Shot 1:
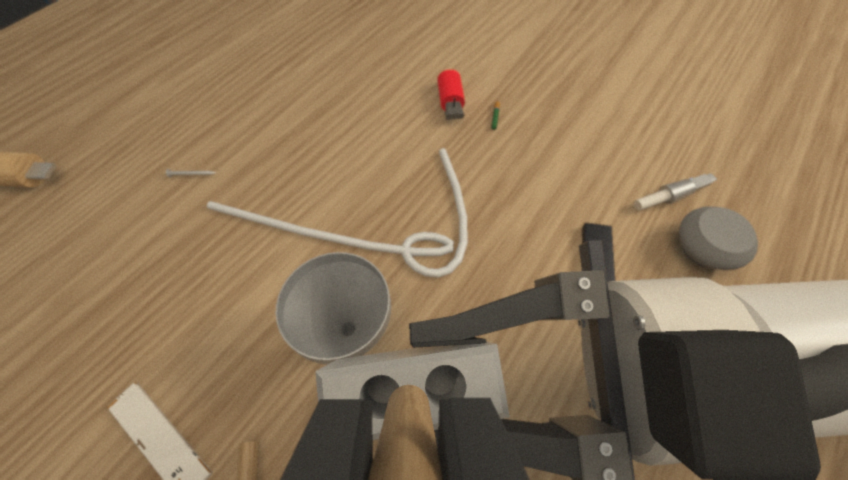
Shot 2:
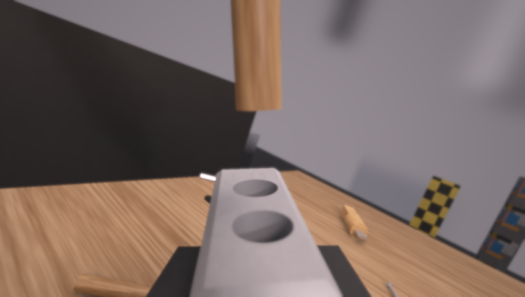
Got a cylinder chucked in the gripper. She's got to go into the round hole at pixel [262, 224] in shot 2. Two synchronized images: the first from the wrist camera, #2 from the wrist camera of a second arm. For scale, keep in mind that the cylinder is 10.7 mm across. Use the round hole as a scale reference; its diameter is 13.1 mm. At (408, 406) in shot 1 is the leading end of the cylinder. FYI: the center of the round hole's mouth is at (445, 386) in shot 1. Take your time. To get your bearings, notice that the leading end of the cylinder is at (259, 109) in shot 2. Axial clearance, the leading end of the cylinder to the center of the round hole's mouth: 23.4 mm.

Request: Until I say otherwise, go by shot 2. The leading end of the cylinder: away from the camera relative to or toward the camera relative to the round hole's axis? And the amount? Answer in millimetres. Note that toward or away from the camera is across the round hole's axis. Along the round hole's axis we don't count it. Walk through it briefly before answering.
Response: Tip at (259, 109), round hole at (262, 224)
Gap along the axis ≈ 23.4 mm
Pushed straight in, it lands at (259, 200)
Its miss has a component of 24.1 px away from the camera
Scale that way ≈ 2.03 px/mm
Offset = 24.1 / 2.03 = 11.9 mm
=> away, 11.9 mm

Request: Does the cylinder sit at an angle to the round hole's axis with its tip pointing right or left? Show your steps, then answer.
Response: Tip at (259, 109)
20 mm back along its center line: (256, 16)
If it were straight, that would be at (258, 16)
The difference has a component of 2.9 px left
At about 4.59 px/mm, that's 2.9 / 4.59 = 0.6 mm
Its tail end leans asin(0.6 / 20) = 2° that way, so its tip points right
=> right

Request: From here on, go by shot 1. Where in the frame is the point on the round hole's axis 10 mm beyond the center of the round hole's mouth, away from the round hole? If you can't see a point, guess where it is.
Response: (448, 391)

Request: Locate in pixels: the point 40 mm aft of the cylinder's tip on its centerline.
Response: (406, 464)

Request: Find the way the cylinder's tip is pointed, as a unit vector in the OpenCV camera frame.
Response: [-0.03, 0.16, 0.99]

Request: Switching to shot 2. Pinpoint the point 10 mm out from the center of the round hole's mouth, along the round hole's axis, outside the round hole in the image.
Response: (262, 180)

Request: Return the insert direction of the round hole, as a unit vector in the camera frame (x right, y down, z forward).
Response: [0.00, 0.97, 0.24]

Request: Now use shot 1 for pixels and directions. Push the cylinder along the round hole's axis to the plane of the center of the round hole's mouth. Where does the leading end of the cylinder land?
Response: (408, 391)
